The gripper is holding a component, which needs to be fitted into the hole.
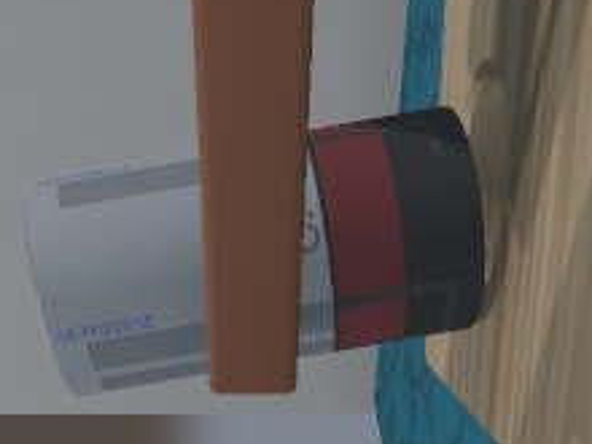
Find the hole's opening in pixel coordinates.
(476, 188)
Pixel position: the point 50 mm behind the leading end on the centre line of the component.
(53, 291)
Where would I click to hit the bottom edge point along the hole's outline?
(468, 300)
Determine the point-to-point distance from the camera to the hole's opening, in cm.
13.6 cm
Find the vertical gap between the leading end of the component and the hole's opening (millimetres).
3.3 mm
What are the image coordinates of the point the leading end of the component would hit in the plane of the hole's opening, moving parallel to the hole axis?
(485, 220)
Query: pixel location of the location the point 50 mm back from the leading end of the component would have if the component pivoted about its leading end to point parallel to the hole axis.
(46, 220)
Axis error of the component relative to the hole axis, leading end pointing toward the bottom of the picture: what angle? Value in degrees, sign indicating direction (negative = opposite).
-9
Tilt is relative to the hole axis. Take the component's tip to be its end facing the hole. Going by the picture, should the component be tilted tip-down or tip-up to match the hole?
tip-down
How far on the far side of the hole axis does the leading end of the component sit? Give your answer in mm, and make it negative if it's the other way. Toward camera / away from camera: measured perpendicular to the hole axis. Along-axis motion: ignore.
-6.6
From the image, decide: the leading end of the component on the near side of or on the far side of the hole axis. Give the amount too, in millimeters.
Near side, 6.6 mm
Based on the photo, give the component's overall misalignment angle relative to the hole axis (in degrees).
10°
